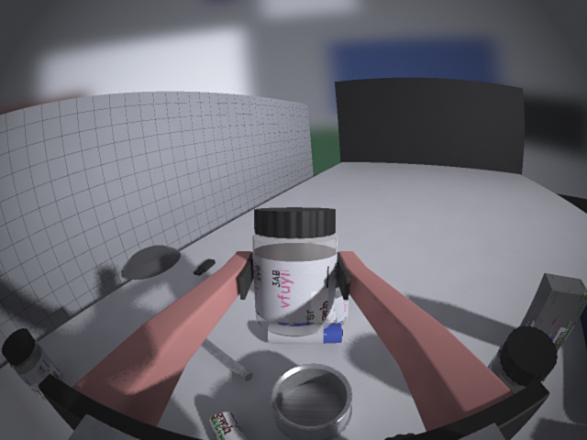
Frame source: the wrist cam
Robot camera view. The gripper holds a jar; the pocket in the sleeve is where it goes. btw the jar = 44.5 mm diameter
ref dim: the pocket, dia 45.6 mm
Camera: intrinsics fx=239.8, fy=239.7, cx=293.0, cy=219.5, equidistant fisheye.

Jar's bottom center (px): [294, 318]
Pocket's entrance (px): [311, 394]
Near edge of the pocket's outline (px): [315, 425]
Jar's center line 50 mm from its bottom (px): [294, 232]
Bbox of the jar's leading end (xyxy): [259, 303, 329, 336]
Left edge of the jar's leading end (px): [259, 317]
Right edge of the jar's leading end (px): [329, 316]
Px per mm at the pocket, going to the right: 1.6
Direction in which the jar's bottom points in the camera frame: [0.00, 1.00, 0.09]
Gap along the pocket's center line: 49 mm
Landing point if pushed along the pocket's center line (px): [300, 364]
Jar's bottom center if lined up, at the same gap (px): [307, 351]
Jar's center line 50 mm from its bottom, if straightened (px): [285, 240]

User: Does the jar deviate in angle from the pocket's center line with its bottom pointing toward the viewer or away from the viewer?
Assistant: Toward

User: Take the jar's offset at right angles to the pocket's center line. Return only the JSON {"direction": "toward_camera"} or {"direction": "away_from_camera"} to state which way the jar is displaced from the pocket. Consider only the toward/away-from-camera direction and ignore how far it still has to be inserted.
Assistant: {"direction": "away_from_camera"}

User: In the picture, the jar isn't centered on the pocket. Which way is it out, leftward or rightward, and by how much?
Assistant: Leftward, 5 mm

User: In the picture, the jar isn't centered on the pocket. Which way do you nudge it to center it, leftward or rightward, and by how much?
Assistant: Rightward, 5 mm
